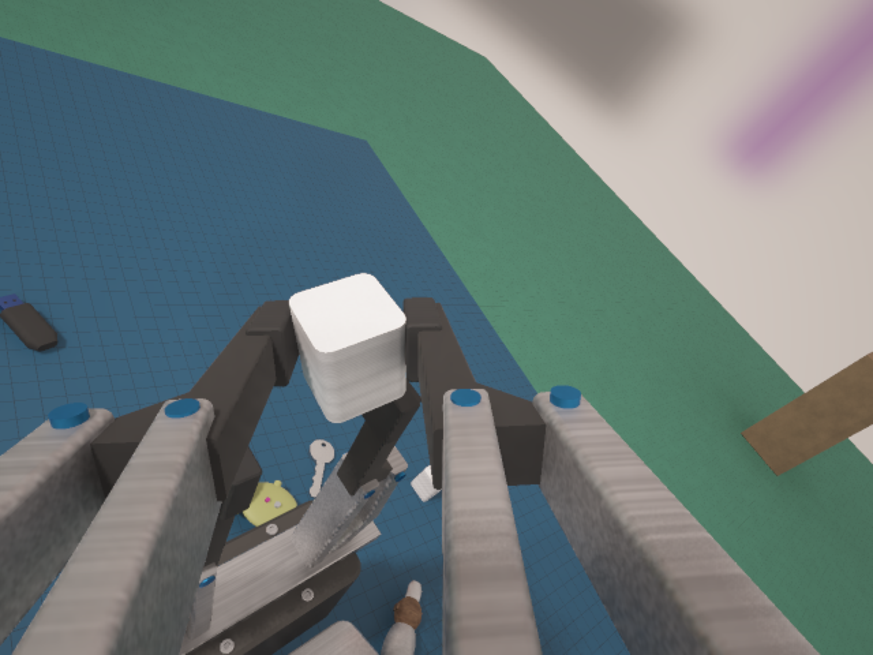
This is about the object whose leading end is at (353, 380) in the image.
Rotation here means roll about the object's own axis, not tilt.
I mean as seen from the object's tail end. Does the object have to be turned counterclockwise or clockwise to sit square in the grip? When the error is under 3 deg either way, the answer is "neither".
Clockwise

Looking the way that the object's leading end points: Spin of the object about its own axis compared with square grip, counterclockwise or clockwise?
Counterclockwise

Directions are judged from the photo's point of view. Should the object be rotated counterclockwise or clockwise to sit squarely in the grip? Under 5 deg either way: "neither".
Clockwise
